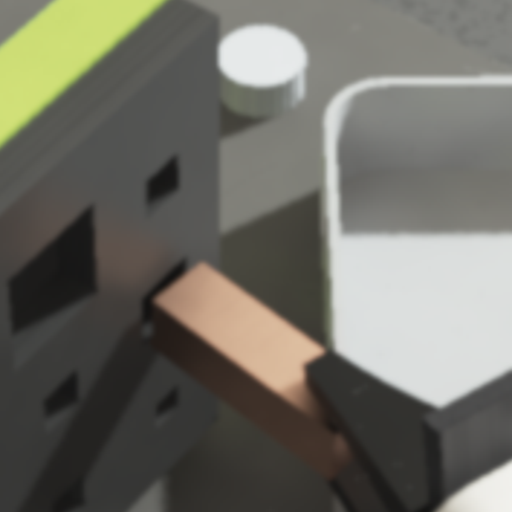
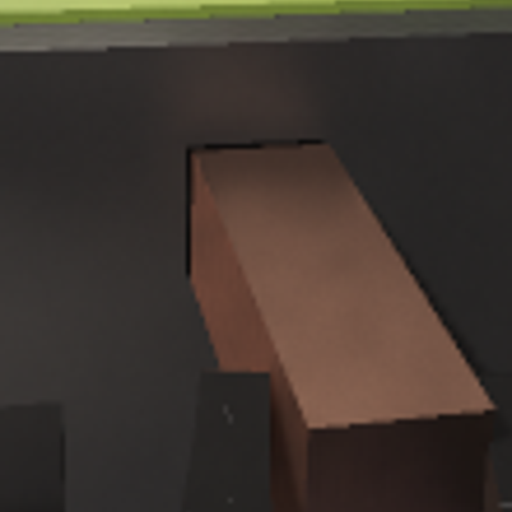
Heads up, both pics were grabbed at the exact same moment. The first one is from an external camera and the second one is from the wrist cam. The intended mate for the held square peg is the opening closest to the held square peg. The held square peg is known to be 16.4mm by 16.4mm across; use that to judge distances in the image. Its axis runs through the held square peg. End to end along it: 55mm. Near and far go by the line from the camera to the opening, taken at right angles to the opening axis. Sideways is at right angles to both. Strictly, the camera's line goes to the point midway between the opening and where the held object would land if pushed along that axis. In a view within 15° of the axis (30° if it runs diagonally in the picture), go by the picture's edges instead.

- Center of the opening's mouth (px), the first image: (164, 301)
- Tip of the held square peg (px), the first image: (176, 304)
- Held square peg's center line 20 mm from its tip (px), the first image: (240, 352)
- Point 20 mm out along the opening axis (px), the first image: (234, 340)
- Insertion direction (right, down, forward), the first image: [-0.79, -0.46, 0.40]
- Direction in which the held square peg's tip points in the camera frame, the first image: [-0.73, -0.55, 0.40]
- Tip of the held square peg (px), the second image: (259, 210)
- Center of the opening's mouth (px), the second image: (254, 208)
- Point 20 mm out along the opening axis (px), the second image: (283, 276)
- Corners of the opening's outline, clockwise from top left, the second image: (185, 146), (323, 139), (321, 268), (186, 277)
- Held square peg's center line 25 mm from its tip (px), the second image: (310, 319)
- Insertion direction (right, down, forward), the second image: [-0.18, -0.20, 0.96]
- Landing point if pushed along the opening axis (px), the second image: (255, 202)
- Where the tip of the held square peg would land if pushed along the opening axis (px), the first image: (166, 299)

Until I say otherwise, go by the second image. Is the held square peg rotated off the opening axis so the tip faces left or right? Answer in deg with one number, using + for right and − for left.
-1

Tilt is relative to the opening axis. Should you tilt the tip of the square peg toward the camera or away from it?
away

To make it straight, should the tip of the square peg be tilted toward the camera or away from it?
The tip should be tilted 6° away from the camera.

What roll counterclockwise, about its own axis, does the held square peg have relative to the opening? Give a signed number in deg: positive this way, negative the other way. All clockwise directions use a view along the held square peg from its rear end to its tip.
-1

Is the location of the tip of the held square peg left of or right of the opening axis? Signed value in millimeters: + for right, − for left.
0.4

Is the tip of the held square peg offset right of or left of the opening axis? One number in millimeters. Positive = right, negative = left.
0.4

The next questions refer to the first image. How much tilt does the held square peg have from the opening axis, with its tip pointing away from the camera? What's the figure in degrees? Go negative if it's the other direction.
0

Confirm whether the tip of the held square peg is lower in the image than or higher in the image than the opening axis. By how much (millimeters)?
0.6 mm higher

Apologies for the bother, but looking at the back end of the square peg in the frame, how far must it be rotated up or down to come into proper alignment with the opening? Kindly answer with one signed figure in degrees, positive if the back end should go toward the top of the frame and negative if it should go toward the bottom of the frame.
+6°

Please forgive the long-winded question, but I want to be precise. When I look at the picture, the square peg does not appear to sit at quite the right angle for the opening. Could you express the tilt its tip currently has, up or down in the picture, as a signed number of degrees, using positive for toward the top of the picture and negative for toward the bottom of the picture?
+6°
